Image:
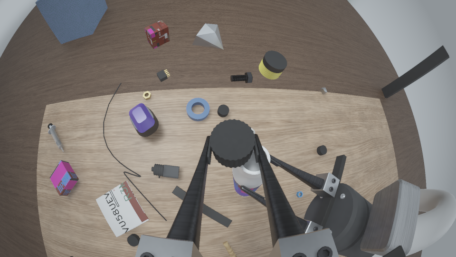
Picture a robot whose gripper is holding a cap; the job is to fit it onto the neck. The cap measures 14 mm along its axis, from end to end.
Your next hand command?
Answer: Move the cap 13.0 mm to the right and 4.5 mm nearer to the camera. Then push it straight on.
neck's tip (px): (254, 158)
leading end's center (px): (232, 148)
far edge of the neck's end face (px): (255, 143)
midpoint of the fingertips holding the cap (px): (232, 138)
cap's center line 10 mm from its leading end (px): (232, 141)
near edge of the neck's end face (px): (252, 174)
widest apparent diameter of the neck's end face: 33 px
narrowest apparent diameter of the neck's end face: 31 px
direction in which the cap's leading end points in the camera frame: [0.03, 0.48, 0.88]
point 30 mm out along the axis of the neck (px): (260, 137)
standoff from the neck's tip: 0.5 mm
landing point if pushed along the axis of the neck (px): (232, 149)
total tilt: 2 degrees
